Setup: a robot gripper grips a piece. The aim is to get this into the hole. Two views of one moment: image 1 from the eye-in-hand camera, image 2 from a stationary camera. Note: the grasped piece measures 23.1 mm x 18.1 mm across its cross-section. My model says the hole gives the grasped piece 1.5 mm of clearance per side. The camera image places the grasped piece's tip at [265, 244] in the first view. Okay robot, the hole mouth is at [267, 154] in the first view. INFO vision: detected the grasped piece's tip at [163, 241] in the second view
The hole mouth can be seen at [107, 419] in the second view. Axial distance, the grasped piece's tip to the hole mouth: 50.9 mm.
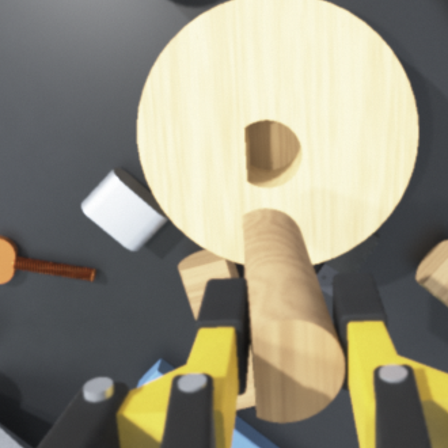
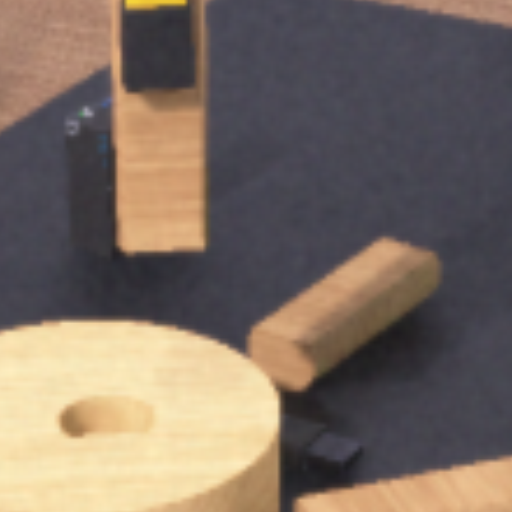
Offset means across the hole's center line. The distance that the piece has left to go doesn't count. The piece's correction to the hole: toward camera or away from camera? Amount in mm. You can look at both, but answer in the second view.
Toward camera, 1.0 mm.
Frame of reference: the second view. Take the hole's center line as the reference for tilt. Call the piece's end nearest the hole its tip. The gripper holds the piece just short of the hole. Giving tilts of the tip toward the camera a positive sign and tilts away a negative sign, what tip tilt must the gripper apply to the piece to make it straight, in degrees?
-5°
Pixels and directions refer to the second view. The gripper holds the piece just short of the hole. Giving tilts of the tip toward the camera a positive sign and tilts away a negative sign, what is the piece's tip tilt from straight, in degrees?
+5°
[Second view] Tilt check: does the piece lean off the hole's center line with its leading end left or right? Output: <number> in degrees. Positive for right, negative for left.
0
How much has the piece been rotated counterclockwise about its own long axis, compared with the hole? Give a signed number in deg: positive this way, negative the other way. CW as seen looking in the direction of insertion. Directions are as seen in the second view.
0
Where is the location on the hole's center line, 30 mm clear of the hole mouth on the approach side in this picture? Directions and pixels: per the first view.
[265, 175]
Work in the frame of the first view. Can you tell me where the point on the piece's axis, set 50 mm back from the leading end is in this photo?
[279, 323]
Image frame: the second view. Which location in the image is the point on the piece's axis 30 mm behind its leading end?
[161, 127]
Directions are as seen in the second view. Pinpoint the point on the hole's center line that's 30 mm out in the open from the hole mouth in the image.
[103, 318]
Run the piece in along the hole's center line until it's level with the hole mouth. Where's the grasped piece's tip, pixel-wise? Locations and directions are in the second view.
[167, 415]
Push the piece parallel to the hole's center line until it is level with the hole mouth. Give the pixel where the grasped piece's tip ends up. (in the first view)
[268, 195]
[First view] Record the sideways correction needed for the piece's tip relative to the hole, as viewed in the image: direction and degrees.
Right, 5°
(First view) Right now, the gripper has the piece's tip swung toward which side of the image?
Left
